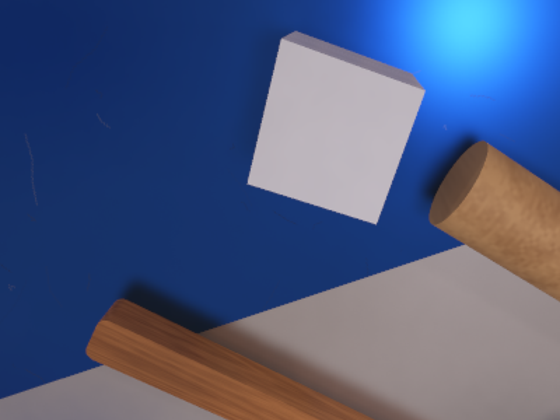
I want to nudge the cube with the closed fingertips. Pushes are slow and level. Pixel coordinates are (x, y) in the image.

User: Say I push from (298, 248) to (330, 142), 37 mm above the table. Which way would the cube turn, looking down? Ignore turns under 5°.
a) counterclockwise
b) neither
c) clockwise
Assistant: b

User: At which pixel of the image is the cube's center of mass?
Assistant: (334, 125)

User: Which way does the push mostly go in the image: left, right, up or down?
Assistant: up
